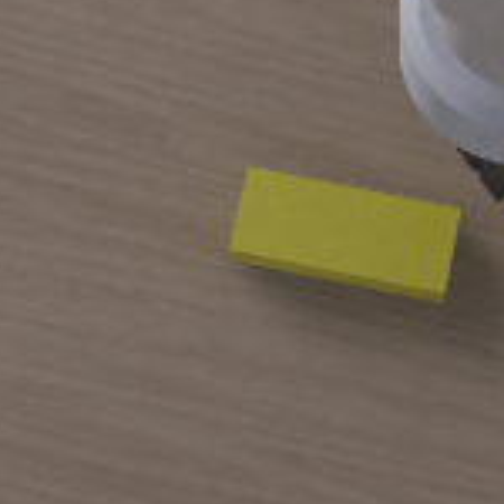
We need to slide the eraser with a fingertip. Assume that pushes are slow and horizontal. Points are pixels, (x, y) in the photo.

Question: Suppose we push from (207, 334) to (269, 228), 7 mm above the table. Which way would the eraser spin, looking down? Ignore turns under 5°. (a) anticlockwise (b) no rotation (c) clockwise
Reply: c
